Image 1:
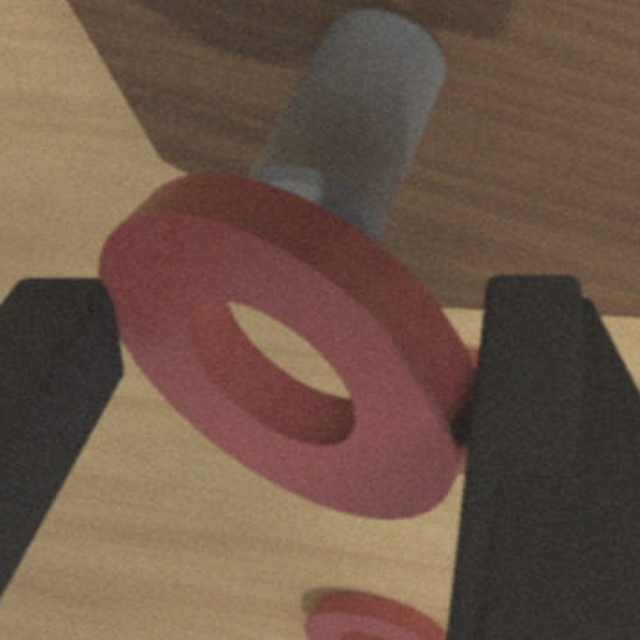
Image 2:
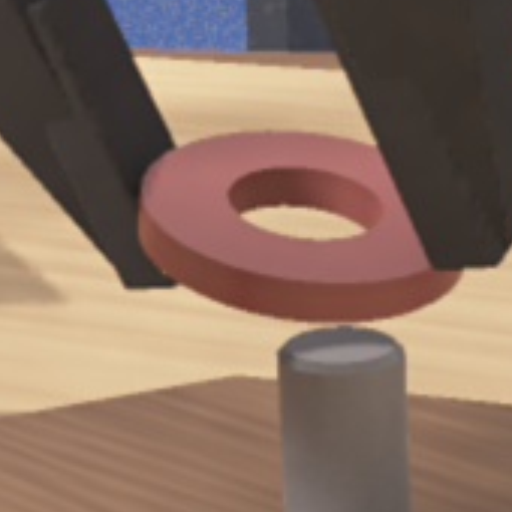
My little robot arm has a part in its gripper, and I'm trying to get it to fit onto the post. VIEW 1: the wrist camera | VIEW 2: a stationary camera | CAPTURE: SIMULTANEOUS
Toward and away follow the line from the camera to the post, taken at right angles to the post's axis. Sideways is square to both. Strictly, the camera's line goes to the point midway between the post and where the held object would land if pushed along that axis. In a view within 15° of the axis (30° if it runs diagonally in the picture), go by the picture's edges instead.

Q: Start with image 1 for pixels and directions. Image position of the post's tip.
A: (306, 222)
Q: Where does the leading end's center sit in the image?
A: (305, 329)
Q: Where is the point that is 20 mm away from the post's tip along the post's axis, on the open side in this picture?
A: (192, 464)
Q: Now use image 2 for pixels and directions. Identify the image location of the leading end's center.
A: (300, 242)
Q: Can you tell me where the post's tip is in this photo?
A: (340, 343)
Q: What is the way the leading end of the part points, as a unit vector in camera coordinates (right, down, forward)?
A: [-0.04, 0.90, 0.43]
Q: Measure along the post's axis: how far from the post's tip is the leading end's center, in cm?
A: 0.9 cm
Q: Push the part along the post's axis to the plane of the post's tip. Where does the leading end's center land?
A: (305, 338)
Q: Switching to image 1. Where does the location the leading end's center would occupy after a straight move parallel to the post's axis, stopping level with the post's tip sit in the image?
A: (349, 227)
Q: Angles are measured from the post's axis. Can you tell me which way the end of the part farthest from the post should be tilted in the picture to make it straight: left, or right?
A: Right
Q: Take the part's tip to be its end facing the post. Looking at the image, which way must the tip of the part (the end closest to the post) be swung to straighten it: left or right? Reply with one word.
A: left
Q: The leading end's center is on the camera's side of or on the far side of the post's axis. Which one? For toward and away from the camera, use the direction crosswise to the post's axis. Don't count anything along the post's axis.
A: camera's side
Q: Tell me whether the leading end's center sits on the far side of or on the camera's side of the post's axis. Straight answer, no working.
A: camera's side
